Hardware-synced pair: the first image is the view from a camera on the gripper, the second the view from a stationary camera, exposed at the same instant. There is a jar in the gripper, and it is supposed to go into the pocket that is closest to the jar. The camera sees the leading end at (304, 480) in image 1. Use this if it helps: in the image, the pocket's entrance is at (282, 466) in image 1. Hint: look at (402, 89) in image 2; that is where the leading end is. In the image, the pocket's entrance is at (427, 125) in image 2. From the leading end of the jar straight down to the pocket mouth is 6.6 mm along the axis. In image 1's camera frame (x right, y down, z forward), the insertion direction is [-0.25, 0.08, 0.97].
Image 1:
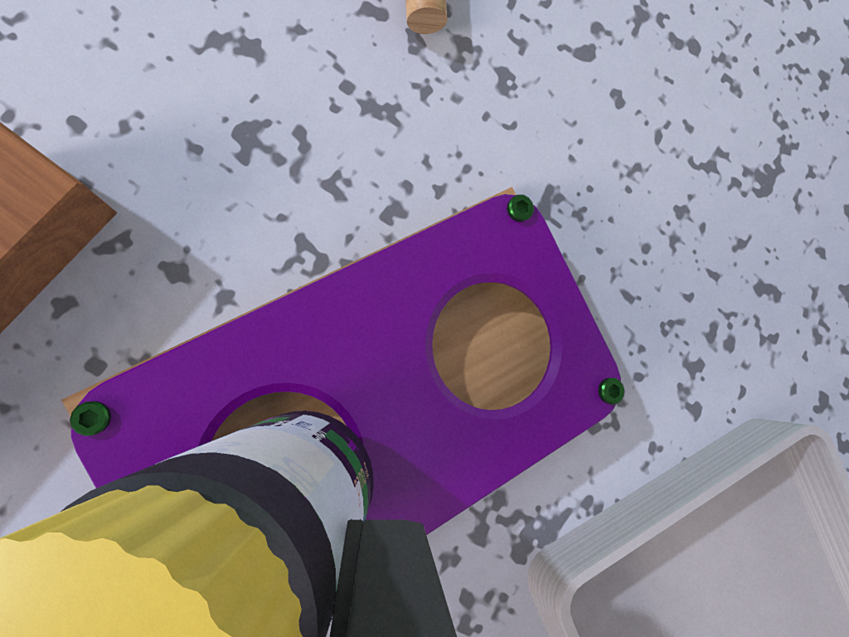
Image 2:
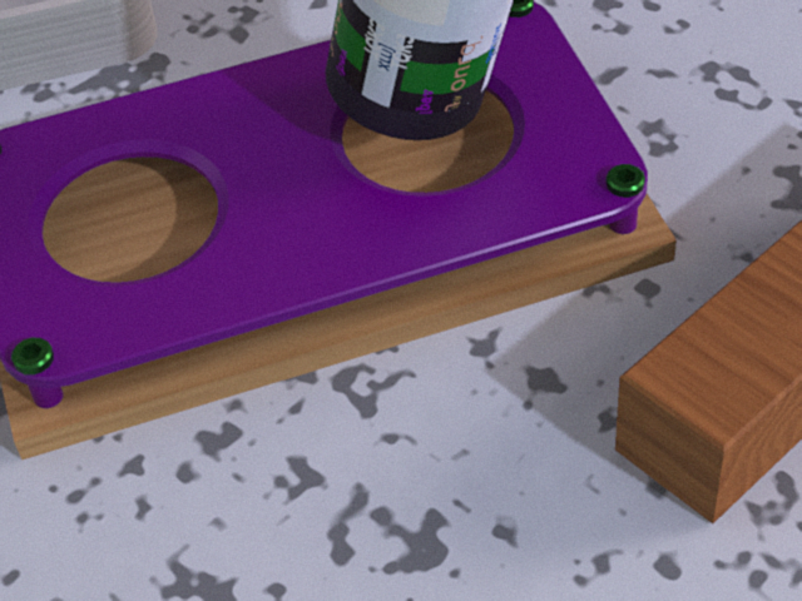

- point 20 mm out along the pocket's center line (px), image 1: (279, 489)
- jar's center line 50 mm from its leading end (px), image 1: (193, 597)
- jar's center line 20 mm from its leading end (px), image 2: (422, 6)
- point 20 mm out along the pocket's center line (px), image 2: (421, 41)
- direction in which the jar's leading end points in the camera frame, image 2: [-0.17, 0.61, 0.78]
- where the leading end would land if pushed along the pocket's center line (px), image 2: (405, 116)
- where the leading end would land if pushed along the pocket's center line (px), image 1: (303, 473)
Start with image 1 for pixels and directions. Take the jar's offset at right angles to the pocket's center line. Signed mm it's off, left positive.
-4.4 mm
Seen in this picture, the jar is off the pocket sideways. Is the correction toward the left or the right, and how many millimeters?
Toward the left, 4.4 mm
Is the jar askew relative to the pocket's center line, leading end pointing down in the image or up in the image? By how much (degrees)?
0 deg
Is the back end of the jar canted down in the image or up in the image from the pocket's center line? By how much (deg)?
0 deg
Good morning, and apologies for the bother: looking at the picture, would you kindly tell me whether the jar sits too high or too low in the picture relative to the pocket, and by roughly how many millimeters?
Too low, by 1.8 mm
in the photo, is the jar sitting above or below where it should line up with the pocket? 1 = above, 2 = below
2
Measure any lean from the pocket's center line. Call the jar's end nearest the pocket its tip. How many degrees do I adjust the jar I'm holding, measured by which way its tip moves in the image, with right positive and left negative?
-14°
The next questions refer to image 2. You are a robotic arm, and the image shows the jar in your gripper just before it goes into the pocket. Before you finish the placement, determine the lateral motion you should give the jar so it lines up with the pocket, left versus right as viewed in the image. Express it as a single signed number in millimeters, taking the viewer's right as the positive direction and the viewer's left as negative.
+3.9 mm
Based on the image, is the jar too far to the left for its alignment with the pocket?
Yes
